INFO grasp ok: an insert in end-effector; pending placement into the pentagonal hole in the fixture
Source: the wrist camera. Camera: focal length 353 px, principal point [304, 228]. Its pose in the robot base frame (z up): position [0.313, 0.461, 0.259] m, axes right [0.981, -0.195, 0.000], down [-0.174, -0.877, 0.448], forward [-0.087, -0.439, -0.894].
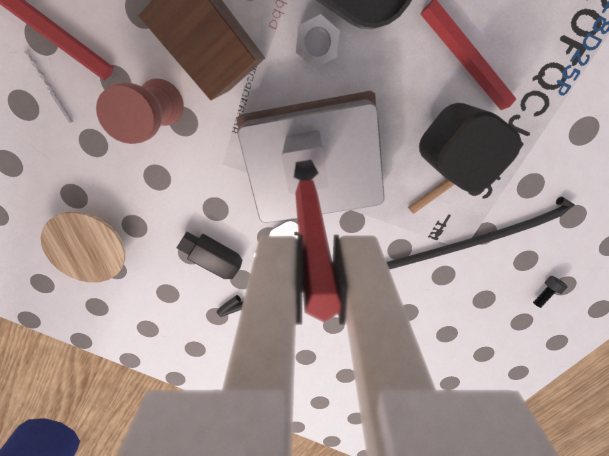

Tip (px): [306, 189]
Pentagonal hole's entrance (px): [305, 171]
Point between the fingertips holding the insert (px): [317, 251]
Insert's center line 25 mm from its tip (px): [309, 212]
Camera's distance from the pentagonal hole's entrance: 18.7 cm
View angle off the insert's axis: 23 deg
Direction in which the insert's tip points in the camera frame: [-0.05, -0.49, 0.87]
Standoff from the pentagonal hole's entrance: 13.4 mm
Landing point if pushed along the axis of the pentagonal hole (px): [306, 180]

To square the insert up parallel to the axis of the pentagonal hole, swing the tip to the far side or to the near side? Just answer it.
Far side

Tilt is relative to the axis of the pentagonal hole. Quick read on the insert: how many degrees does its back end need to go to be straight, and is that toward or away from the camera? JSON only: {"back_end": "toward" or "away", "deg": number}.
{"back_end": "toward", "deg": 3}

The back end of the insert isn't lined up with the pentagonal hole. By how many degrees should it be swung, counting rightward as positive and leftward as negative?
-3°

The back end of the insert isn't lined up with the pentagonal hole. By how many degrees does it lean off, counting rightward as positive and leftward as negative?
+3°

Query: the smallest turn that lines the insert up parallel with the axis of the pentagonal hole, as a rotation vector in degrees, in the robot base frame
[-3, -2, 0]

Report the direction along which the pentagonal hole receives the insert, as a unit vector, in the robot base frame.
[0.00, 0.00, -1.00]

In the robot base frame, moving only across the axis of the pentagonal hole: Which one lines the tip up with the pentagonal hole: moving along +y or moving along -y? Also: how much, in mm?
5.0 mm +y

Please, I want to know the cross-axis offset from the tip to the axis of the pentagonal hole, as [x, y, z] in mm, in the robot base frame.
[0.6, 5.0, 0.0]

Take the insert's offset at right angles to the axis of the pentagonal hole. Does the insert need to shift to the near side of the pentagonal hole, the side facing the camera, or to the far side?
near

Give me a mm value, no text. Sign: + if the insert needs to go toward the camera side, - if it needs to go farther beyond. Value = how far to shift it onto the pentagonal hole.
5.0

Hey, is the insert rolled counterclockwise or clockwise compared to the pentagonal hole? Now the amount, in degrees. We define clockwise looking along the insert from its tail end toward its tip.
10 deg clockwise

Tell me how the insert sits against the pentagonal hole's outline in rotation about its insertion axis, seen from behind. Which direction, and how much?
Clockwise, 10 degrees
